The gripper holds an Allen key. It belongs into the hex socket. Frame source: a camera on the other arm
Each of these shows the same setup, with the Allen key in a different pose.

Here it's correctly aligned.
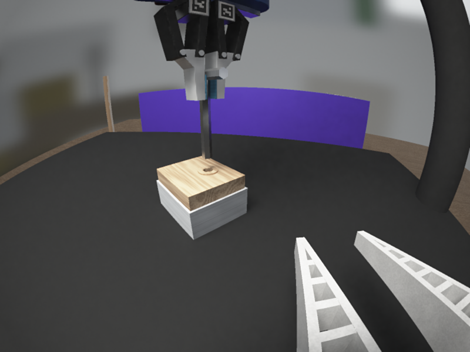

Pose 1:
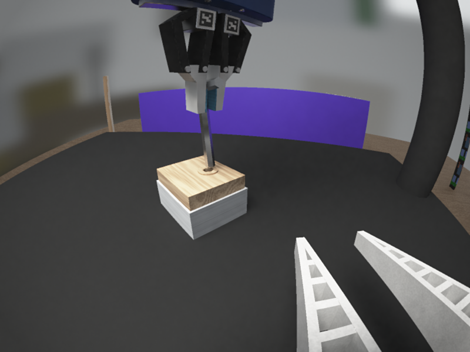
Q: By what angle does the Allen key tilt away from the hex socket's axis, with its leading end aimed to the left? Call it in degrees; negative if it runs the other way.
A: -4
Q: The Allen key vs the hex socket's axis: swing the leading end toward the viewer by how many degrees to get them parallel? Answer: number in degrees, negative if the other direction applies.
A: -7
